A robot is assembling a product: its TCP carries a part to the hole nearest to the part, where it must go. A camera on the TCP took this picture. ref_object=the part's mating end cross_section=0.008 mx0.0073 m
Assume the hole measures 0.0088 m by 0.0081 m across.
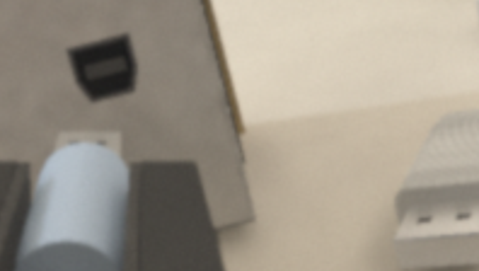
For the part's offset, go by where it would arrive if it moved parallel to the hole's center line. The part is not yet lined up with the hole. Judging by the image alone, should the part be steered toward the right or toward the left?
Toward the right
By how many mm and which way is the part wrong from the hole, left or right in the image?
0.9 mm left
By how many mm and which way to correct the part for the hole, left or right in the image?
0.9 mm right
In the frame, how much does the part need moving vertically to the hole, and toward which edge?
5.0 mm, toward the top edge
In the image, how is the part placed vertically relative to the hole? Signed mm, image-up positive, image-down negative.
-5.0 mm
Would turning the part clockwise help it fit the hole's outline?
No.
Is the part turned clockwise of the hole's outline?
Yes.
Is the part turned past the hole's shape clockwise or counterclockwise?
clockwise
